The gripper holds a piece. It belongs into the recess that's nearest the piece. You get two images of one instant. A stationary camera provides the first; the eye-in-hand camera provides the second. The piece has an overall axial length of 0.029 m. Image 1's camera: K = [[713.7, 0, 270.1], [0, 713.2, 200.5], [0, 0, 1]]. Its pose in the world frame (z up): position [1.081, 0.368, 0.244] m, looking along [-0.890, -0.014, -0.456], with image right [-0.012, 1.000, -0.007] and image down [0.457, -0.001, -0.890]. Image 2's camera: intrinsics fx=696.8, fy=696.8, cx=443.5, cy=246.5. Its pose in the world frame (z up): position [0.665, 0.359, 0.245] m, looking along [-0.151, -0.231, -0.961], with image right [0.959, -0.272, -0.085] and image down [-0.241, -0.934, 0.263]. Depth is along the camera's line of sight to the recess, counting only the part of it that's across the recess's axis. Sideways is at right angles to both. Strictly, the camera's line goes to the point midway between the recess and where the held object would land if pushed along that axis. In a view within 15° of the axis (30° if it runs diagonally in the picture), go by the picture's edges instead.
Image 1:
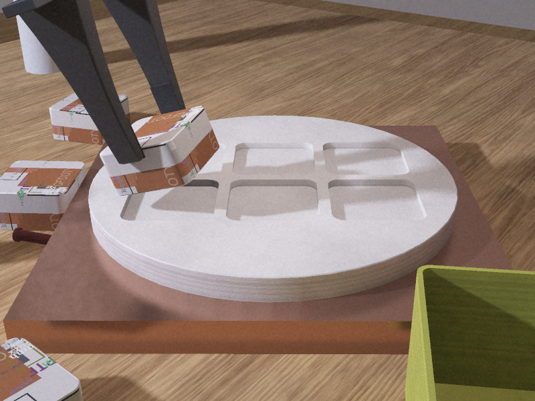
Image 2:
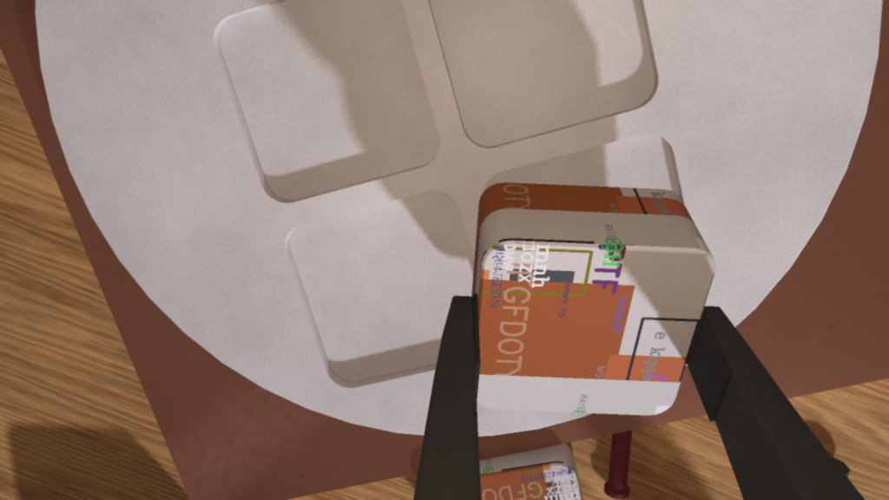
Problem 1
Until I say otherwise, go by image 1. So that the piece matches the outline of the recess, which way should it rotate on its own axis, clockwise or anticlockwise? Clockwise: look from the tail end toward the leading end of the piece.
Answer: anticlockwise
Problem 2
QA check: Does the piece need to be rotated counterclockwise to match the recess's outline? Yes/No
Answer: Yes
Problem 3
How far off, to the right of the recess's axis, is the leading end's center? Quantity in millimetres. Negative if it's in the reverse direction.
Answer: 0.5
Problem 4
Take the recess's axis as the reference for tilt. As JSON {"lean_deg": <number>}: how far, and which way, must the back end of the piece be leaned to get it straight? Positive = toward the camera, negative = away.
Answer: {"lean_deg": 4}
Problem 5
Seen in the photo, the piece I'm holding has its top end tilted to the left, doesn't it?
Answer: Yes
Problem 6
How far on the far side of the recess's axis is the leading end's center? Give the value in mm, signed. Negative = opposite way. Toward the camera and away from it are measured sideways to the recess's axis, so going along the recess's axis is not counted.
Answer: 8.7
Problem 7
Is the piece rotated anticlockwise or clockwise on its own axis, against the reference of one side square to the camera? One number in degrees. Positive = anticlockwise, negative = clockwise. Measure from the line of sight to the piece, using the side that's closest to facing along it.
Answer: -36
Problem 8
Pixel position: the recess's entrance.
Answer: [171, 198]
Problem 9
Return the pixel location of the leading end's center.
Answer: [170, 170]
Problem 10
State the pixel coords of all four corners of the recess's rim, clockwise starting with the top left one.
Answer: [134, 179], [219, 179], [212, 220], [117, 220]
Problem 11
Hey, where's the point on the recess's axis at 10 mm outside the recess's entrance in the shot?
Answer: [170, 184]
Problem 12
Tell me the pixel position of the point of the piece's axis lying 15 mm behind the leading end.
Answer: [161, 149]
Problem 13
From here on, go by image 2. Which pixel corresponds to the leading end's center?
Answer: [569, 269]
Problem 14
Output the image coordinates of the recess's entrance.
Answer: [592, 244]
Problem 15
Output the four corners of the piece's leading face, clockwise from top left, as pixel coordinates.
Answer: [482, 182], [684, 191], [644, 344], [470, 337]
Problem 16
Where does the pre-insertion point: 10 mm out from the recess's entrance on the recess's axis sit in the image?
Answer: [596, 253]
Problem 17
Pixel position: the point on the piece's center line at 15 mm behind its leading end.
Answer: [577, 302]
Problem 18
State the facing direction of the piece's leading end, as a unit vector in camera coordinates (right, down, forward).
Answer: [0.01, -0.55, 0.83]
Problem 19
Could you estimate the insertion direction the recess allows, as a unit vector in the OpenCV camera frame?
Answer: [0.09, -0.26, 0.96]
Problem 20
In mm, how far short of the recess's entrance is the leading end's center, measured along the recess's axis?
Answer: 16.0 mm
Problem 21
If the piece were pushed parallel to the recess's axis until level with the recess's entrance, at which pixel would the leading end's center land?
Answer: [565, 254]
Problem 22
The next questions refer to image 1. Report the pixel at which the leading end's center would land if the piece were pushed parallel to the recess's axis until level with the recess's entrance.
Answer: [171, 192]
